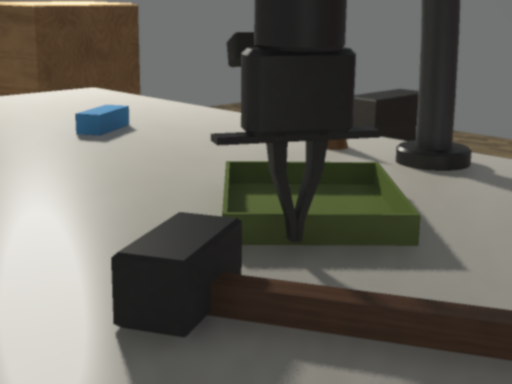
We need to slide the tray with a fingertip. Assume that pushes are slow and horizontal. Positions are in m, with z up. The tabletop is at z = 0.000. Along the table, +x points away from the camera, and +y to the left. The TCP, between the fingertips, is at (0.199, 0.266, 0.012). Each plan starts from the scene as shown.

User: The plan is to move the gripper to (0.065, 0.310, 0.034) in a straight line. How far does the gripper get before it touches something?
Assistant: All the way

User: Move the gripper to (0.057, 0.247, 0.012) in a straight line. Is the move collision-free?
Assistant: No

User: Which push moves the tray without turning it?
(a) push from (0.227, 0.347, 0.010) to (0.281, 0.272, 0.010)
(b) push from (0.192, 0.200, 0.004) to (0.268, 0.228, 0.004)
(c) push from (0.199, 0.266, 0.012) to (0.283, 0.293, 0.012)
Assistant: (b)

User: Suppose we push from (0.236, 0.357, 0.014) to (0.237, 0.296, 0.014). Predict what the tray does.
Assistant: It slides, and turns counterclockwise by about 10° (seen from above).

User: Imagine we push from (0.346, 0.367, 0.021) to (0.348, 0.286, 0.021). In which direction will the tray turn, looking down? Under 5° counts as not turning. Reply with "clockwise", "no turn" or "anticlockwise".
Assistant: clockwise

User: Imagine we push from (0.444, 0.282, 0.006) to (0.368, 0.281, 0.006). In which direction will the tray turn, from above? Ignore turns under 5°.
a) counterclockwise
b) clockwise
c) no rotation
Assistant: a

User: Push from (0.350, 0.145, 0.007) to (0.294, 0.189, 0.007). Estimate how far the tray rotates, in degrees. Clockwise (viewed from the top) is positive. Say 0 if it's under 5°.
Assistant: 17

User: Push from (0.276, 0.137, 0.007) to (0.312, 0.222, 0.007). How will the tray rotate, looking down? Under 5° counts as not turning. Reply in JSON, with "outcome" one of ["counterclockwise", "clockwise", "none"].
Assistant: {"outcome": "none"}

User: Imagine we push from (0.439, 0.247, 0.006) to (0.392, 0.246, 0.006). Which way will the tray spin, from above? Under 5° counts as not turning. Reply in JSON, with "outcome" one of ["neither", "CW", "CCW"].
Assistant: {"outcome": "neither"}

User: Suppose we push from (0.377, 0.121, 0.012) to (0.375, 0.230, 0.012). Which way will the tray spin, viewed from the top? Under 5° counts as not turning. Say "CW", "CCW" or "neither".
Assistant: CCW
